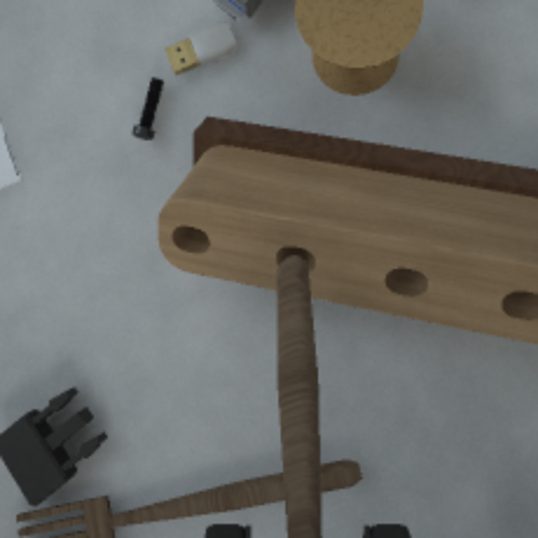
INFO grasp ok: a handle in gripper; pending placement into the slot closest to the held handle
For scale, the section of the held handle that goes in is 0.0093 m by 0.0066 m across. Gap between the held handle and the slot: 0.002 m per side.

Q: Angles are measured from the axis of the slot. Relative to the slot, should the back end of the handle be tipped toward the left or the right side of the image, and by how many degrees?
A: Toward the left side, 11 degrees
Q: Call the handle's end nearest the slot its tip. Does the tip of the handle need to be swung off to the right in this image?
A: Yes.
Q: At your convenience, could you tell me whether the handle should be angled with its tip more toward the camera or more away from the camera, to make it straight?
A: Toward
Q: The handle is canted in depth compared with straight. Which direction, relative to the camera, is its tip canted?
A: Away from the camera
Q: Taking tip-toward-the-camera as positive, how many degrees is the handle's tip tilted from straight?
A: -7 degrees
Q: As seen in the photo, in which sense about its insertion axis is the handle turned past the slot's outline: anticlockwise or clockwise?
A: anticlockwise
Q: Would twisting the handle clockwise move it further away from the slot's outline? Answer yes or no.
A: No
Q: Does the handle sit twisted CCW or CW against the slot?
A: It sits twisted 30° CCW.
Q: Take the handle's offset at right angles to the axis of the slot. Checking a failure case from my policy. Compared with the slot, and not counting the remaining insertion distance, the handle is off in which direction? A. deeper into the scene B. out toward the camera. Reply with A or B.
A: B
